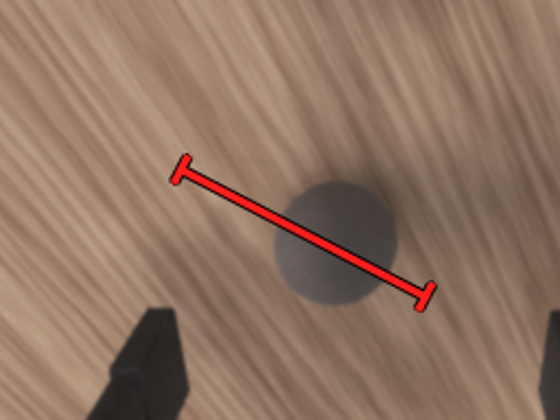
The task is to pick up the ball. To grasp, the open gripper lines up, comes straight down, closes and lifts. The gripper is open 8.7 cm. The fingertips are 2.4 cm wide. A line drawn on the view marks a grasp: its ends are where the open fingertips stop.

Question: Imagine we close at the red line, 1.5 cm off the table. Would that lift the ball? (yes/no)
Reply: yes
